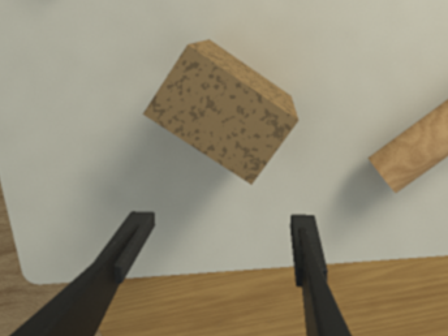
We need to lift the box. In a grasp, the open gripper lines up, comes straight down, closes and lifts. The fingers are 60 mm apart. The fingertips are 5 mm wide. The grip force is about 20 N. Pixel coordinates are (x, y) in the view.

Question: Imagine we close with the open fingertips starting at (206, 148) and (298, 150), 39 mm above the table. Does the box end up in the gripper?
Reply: No.
